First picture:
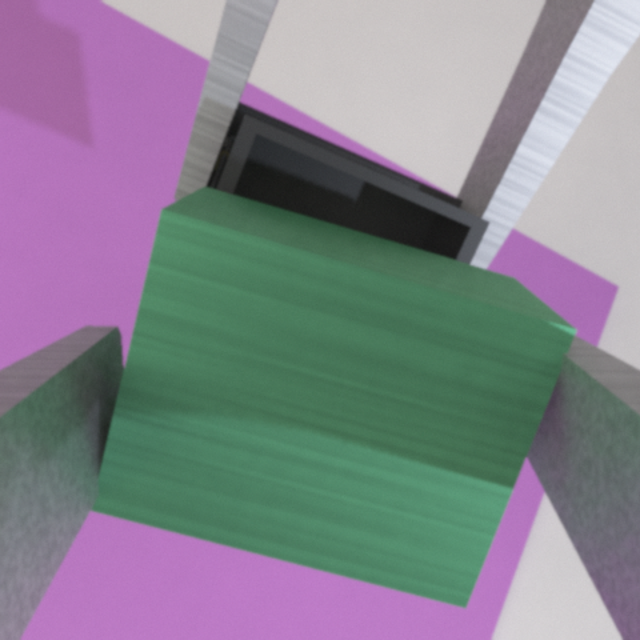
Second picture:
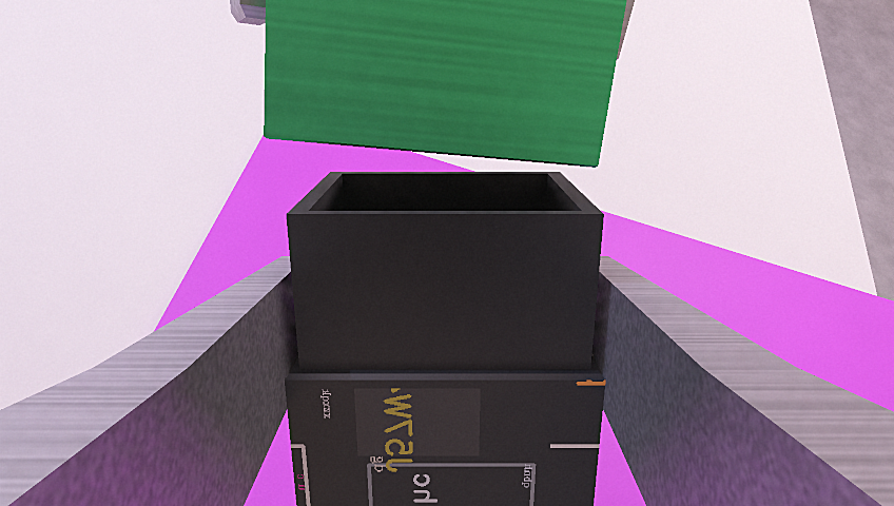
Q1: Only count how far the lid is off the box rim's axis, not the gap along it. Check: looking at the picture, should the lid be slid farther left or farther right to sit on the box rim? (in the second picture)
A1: Farther right
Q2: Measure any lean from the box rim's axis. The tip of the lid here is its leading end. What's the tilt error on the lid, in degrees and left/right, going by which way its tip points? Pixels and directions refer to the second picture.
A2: 6° left
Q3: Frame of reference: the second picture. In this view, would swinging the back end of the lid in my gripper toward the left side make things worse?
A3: No
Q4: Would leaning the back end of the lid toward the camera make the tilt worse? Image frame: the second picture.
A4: No
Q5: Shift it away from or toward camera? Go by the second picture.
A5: Toward
